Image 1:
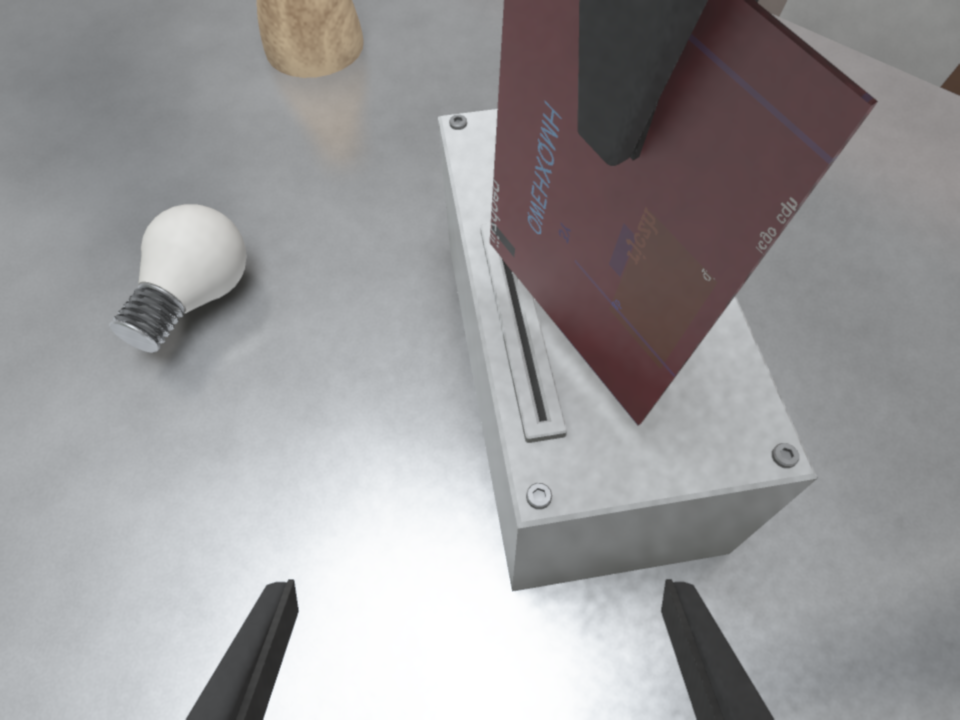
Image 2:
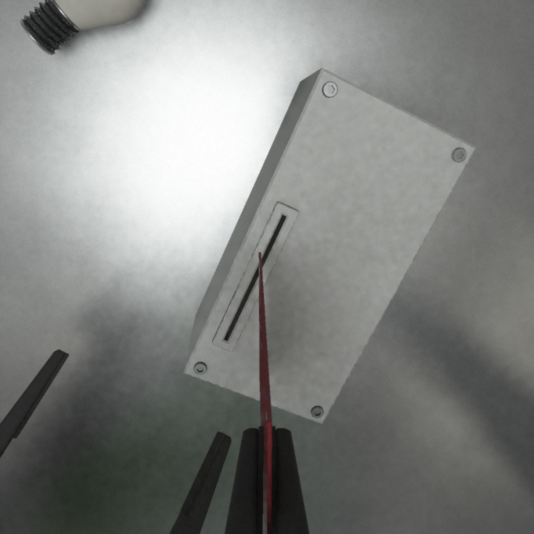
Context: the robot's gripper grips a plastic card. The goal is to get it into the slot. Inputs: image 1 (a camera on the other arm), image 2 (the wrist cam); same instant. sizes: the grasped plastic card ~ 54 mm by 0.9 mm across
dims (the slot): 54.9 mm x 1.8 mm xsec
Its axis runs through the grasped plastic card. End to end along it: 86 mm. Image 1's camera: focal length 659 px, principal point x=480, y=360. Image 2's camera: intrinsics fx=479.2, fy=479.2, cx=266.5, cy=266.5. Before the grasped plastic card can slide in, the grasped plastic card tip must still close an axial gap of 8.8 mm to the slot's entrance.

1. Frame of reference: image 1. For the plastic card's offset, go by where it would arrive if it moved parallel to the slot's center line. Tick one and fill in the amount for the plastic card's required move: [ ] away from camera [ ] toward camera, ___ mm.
Away from camera, 8.0 mm
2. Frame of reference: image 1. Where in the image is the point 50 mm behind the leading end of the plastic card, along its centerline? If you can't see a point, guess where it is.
x=604, y=175
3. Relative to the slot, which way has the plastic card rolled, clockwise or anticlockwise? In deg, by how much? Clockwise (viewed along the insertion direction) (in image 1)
Anticlockwise, 25 degrees
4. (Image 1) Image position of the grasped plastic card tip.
x=560, y=328
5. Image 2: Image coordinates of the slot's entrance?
x=254, y=280
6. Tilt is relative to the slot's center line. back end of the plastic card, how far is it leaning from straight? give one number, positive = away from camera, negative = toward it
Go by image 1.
-6°
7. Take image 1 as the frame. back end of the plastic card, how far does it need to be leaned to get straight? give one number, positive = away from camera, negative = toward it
+6°
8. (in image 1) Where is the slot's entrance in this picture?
x=519, y=317
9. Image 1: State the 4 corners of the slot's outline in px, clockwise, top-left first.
x=496, y=233, x=503, y=232, x=547, y=417, x=539, y=418
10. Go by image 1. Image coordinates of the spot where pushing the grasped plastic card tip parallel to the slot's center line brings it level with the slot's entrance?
x=557, y=349
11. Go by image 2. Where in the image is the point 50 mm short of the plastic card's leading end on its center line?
x=264, y=409
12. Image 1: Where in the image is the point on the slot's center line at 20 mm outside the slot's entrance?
x=522, y=263
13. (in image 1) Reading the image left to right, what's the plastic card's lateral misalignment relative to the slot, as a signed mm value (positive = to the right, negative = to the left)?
+9.5 mm
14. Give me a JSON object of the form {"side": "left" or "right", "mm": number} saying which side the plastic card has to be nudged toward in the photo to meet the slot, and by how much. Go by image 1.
{"side": "left", "mm": 9.5}
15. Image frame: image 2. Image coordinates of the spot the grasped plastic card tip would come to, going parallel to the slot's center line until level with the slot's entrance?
x=259, y=310
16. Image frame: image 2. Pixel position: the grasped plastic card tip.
x=260, y=319
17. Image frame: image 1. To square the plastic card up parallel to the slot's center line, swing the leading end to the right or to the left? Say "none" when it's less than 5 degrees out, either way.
none
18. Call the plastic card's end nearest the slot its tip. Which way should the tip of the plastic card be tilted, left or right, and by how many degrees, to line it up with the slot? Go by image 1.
Right, 3 degrees
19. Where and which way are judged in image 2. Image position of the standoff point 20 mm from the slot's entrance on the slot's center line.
x=256, y=299
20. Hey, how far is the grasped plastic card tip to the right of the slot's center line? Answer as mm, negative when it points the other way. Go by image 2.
+0.7
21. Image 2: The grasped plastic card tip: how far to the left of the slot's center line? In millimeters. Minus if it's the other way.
-0.7
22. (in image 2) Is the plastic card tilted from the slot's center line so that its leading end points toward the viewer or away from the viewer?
Toward
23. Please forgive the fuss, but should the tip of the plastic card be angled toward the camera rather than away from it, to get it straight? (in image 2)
No
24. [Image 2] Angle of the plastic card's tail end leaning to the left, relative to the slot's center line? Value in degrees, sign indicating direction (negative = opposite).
+2
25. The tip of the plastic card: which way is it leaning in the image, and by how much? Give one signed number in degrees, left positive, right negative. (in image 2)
-2°
